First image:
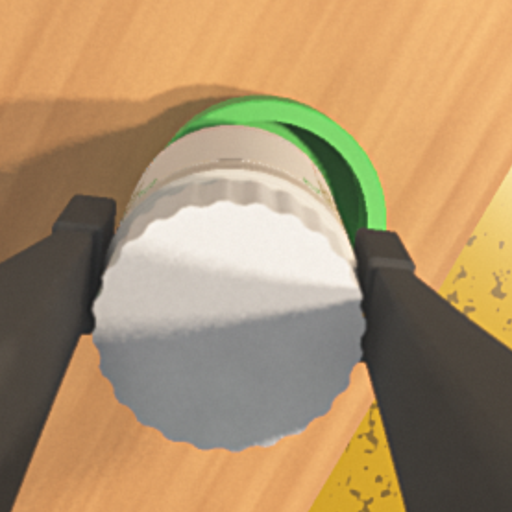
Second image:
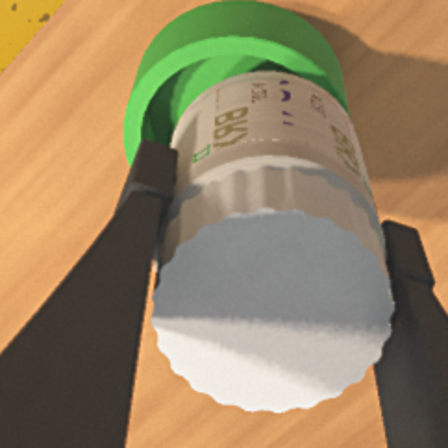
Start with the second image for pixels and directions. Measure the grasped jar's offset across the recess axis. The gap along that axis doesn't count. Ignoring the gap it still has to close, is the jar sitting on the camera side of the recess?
No

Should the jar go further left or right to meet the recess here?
left

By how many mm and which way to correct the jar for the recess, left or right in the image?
5.8 mm left

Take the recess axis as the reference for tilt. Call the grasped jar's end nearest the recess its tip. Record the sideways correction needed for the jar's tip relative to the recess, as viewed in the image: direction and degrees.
Right, 2°

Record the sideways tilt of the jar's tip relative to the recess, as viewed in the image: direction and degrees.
Left, 2°

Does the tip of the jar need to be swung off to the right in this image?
Yes.

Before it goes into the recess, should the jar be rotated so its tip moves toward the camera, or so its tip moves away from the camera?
It should be rotated so its tip moves toward the camera.
